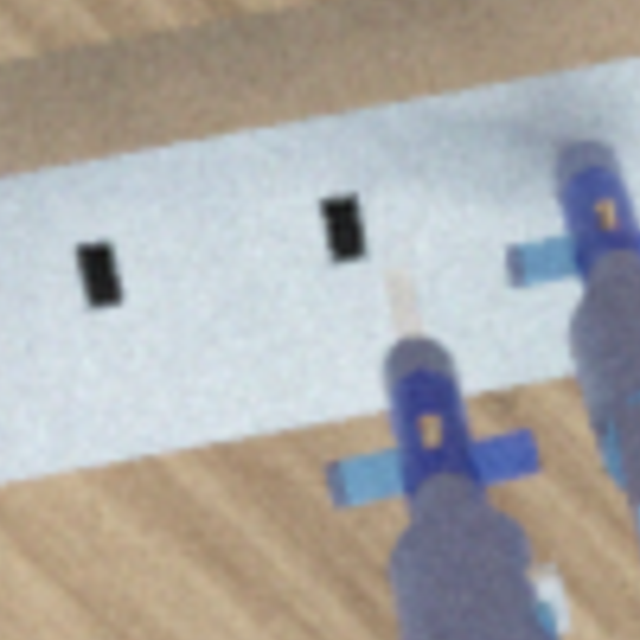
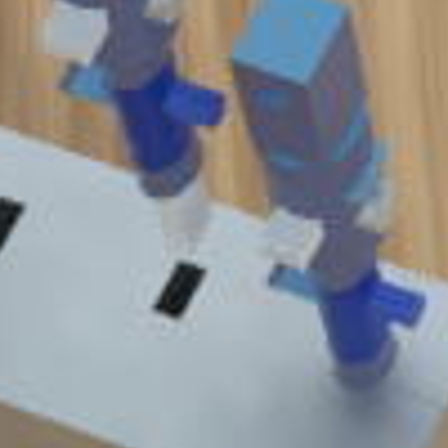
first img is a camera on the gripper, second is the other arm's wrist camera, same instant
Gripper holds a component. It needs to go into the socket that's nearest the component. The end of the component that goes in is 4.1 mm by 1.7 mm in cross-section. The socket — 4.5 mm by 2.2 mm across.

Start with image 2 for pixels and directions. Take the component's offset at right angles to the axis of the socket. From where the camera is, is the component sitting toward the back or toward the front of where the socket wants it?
front

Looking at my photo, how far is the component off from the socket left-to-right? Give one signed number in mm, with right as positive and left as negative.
+2.2 mm

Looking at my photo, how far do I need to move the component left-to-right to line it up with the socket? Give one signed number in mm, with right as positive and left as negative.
-2.2 mm

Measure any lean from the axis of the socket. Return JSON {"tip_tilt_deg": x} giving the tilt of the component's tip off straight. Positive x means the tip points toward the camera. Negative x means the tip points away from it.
{"tip_tilt_deg": -2}

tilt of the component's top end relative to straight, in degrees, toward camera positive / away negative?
+2°

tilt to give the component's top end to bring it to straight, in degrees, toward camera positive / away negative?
-2°
